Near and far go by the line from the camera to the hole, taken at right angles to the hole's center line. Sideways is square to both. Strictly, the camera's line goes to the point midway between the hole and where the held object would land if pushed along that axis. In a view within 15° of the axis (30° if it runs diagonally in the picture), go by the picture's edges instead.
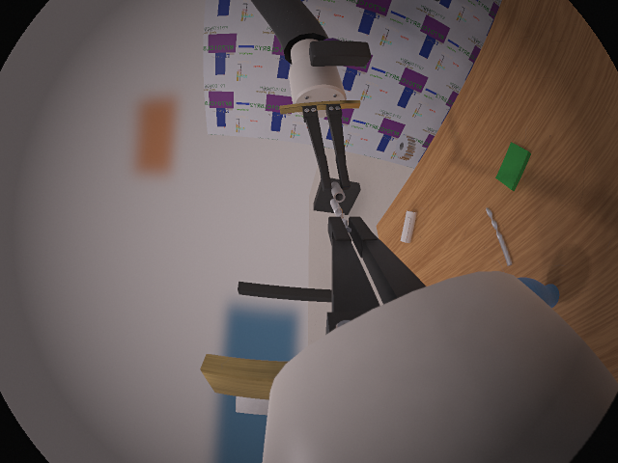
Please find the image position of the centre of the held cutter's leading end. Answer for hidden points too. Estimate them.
[333, 202]
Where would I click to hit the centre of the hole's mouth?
[339, 197]
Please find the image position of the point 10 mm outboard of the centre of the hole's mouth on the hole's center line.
[340, 200]
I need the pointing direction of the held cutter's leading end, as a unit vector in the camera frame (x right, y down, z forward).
[-0.01, -0.36, 0.93]
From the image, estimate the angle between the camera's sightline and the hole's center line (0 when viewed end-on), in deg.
21.0°
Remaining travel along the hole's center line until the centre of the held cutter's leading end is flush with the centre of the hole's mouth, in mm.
Unclear at this size: roughly 0 to 13 mm. A closer look would settle it.
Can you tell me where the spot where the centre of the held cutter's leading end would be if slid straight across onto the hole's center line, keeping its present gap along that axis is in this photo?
[339, 197]
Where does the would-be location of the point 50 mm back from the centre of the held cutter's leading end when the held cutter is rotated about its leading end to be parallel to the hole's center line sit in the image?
[341, 224]
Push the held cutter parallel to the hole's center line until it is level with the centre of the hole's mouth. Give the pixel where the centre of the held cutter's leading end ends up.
[333, 201]
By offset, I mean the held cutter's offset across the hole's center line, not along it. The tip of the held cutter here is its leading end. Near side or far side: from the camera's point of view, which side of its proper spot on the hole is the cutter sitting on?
Far side
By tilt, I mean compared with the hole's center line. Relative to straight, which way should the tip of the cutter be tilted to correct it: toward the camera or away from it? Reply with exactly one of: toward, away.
toward
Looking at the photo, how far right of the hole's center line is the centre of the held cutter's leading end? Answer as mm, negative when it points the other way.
-7.2
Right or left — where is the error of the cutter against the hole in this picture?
Left
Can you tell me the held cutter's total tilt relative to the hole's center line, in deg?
7.1°
